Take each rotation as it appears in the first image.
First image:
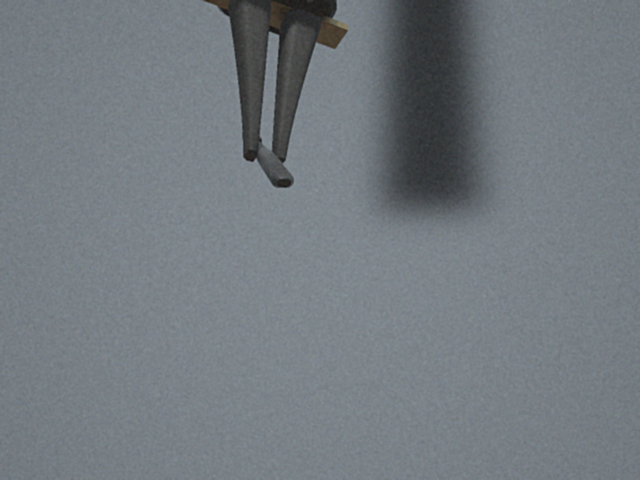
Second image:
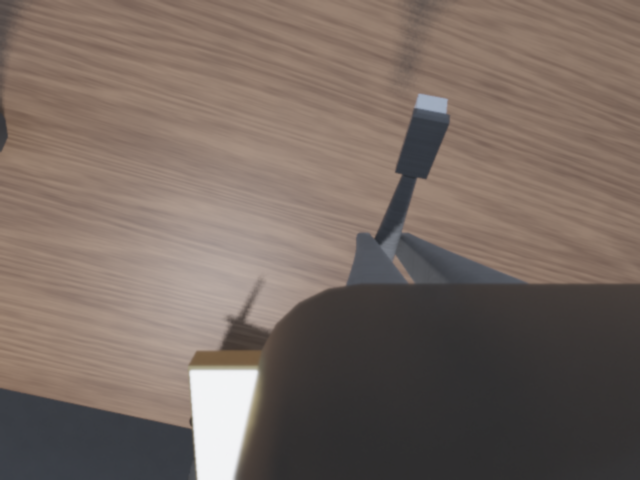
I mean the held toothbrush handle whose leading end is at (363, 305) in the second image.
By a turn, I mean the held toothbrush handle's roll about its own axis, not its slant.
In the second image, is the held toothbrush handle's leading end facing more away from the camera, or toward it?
Away
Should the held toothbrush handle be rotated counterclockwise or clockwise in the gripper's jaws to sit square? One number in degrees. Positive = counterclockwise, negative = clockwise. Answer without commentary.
-14
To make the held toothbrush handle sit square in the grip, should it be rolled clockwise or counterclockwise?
Clockwise
